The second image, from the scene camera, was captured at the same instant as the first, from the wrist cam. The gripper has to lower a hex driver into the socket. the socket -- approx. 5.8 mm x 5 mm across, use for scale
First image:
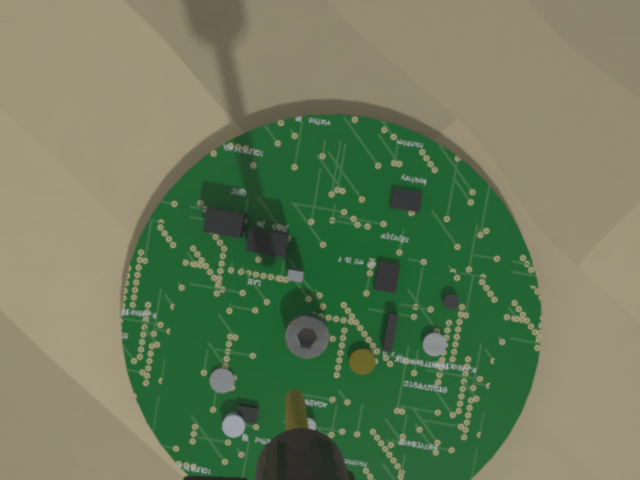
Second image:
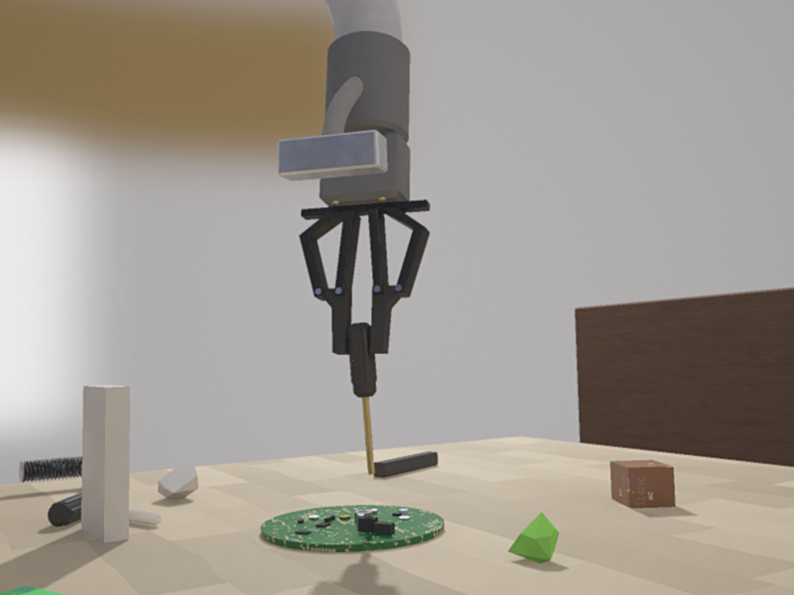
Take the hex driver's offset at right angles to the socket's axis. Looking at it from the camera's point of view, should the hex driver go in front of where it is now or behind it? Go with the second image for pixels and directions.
front
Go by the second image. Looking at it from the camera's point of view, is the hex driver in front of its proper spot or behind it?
behind
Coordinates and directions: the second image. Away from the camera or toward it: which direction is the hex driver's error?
Away from the camera.
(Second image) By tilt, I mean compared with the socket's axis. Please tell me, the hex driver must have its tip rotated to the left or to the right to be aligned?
To the left.
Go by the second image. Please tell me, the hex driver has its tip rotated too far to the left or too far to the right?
Too far to the right.
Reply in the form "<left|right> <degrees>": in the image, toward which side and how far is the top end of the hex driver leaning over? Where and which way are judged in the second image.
left 4
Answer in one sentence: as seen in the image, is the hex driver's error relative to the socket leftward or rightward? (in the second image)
Its error is rightward.
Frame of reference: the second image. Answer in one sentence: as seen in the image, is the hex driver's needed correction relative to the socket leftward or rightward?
Its needed correction is leftward.
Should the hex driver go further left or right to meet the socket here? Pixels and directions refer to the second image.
left
